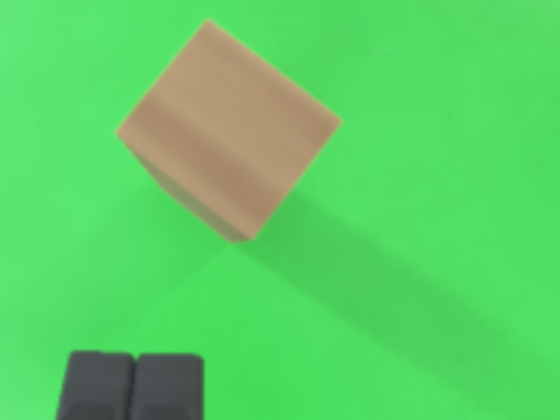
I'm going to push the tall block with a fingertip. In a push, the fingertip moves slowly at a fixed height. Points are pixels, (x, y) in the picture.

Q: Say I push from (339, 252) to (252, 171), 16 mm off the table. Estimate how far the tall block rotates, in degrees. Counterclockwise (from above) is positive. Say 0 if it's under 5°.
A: 29
